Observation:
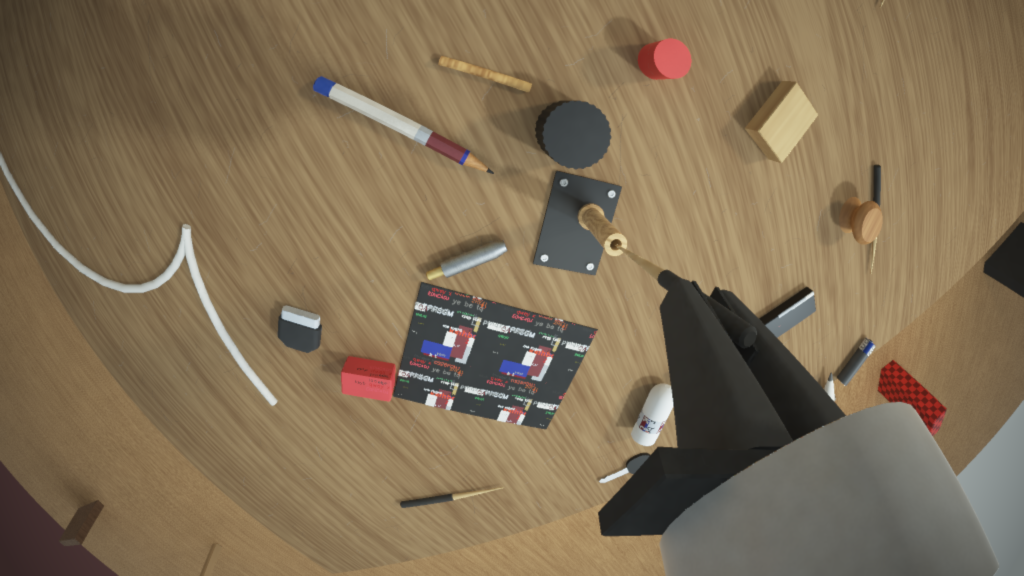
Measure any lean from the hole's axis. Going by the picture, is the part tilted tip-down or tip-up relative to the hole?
tip-down
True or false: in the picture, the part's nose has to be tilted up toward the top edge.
True
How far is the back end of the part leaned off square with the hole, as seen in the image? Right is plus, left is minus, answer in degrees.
5.3°
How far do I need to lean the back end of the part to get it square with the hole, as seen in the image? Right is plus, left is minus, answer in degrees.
-5.3°
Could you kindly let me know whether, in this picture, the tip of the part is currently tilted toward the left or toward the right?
The tip is tilted toward the left.
